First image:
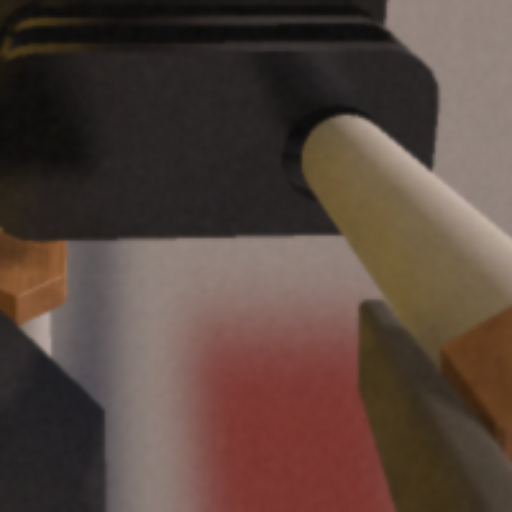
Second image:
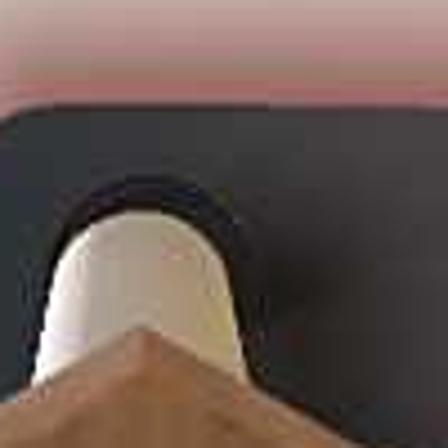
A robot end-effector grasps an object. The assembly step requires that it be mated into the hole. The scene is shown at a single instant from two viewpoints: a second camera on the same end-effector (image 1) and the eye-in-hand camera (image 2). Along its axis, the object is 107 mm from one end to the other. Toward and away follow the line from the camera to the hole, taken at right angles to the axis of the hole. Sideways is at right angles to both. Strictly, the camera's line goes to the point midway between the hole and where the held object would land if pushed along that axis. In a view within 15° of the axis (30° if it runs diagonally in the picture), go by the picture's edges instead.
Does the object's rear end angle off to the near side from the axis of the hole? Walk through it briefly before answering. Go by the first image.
If it were straight, the object would be seen about 34° from end-on
It's seen about 22° from end-on
Its rear end leans 34 - 22 = 12° to the near side, so its tip points to the far side
Answer: Yes

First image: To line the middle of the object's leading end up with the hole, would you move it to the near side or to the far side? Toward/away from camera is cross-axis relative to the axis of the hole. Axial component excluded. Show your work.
Tip at (344, 158), hole at (334, 155)
Gap along the axis ≈ 4.6 mm
Pushed straight in, it lands at (337, 147)
Its miss has a component of 4.7 px to the near side
Scale that way ≈ 3.91 px/mm
Offset = 4.7 / 3.91 = 1.2 mm
Answer: Far side
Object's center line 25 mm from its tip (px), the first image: (379, 197)
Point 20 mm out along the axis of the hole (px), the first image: (365, 204)
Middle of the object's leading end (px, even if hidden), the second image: (140, 295)
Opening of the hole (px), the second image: (148, 279)
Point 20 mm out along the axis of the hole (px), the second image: (138, 277)
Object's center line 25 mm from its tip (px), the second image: (140, 346)
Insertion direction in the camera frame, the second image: [0.09, -0.12, 0.99]
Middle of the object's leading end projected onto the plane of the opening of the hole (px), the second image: (142, 295)
